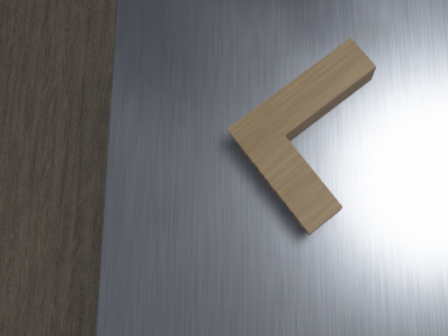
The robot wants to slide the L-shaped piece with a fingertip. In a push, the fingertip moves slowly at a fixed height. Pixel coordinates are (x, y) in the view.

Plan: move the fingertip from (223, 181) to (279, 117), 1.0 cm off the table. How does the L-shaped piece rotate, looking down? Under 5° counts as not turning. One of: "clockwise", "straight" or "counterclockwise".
clockwise
